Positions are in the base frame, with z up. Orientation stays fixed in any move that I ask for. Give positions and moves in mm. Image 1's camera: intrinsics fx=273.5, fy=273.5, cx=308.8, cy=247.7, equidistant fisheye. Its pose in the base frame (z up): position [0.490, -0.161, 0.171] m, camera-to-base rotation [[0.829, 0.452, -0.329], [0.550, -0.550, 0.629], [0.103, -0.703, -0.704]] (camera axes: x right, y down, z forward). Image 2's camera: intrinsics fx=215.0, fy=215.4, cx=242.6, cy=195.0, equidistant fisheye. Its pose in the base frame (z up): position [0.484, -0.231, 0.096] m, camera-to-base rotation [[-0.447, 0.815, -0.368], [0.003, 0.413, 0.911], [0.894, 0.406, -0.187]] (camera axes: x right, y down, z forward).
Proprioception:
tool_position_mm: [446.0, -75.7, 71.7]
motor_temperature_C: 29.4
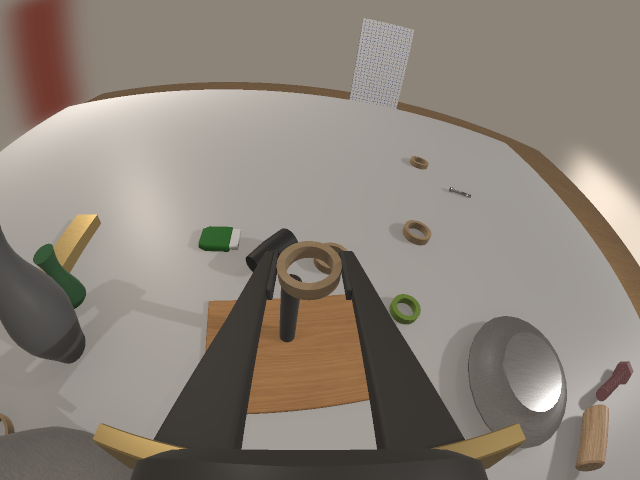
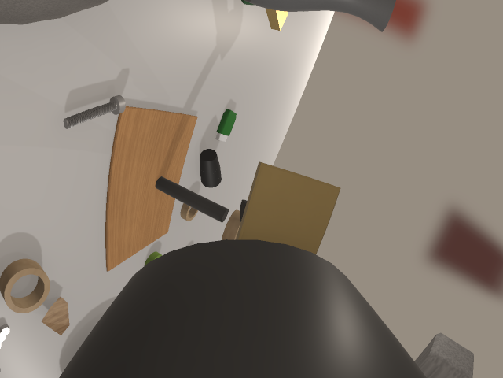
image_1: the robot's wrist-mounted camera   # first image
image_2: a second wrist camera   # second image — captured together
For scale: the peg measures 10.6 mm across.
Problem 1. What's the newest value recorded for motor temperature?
29.4 C

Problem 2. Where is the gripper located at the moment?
[446.0, -75.7, 71.7]

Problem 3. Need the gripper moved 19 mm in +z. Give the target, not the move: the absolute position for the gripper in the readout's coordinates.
[446.0, -75.7, 90.7]
